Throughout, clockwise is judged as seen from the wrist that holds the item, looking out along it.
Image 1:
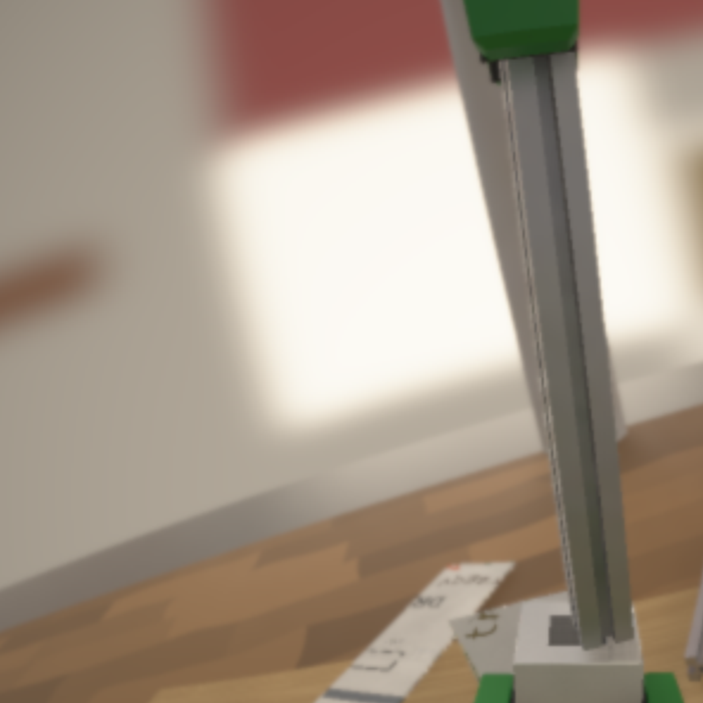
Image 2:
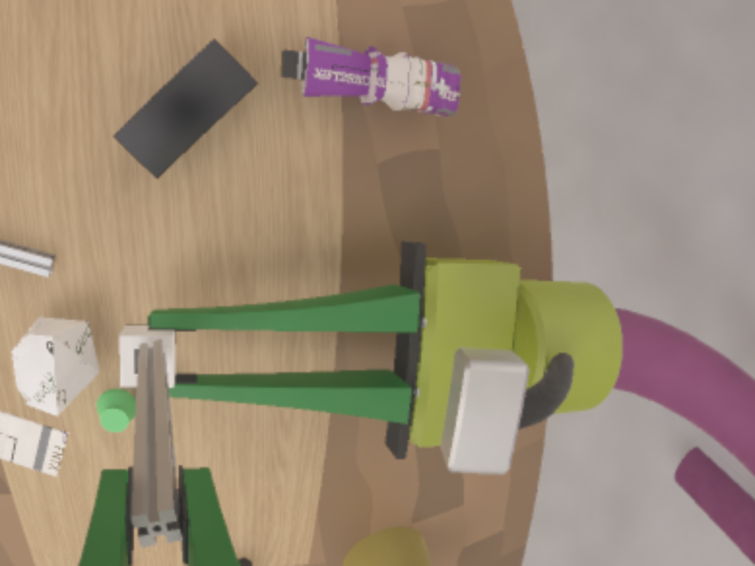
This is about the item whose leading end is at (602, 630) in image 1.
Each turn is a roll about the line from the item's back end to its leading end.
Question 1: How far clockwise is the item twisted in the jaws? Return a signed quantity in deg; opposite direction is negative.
-12
